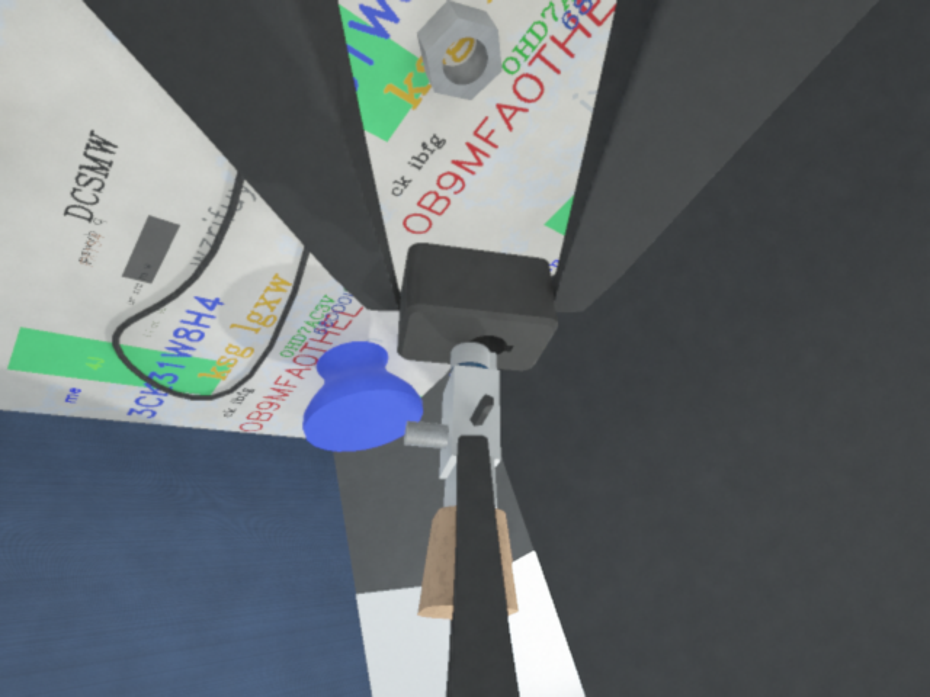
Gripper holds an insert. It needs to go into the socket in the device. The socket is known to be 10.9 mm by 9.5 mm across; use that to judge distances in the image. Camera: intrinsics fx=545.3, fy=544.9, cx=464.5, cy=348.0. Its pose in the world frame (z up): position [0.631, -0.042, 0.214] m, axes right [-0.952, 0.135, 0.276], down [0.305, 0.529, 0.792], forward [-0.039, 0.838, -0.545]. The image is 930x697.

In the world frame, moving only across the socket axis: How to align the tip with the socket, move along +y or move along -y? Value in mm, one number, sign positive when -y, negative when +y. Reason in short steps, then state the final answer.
Move right ≈ 4.0 mm, along [-0.96, 0.09, 0.26]
Move to the far side ≈ 1.3 mm, along [0.09, 1.00, -0.02]
y: 4.0 × 0.09 + 1.3 × 1.0 = 1.7 mm
Answer: -1.7
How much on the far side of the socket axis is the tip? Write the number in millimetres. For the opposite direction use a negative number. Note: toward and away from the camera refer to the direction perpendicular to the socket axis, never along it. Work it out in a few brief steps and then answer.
Tip at (470, 352), socket at (487, 346)
Gap along the axis ≈ 2.3 mm
Pushed straight in, it lands at (470, 344)
Its miss has a component of 2.9 px to the near side
Scale that way ≈ 2.31 px/mm
Offset = 2.9 / 2.31 = 1.3 mm
Answer: -1.3
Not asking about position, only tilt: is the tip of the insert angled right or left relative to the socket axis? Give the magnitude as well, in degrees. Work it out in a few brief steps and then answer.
Tip at (470, 352)
20 mm back along its center line: (469, 432)
If it were straight, that would be at (472, 432)
The difference has a component of 3.4 px left
At about 4.73 px/mm, that's 3.4 / 4.73 = 0.7 mm
Its rear end leans asin(0.7 / 20) = 2° that way, so its tip points right
Answer: right, 2 degrees
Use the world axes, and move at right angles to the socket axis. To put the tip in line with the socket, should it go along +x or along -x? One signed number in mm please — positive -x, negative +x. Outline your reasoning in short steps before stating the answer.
Move right ≈ 4.0 mm, along [-0.96, 0.09, 0.26]
Move to the far side ≈ 1.3 mm, along [0.09, 1.00, -0.02]
x: 4.0 × -0.96 + 1.3 × 0.09 = -3.7 mm
Answer: 3.7
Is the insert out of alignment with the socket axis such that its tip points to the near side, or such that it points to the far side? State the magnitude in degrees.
0 degrees
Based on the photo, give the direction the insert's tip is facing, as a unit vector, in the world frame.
[-0.30, 0.00, -0.96]
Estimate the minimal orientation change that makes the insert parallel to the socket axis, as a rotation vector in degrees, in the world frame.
[0, -2, 0]
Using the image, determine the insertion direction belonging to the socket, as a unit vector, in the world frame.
[-0.26, 0.00, -0.97]
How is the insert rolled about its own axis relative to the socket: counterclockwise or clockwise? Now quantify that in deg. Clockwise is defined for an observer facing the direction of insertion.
0 degrees
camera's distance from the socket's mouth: 12.8 cm
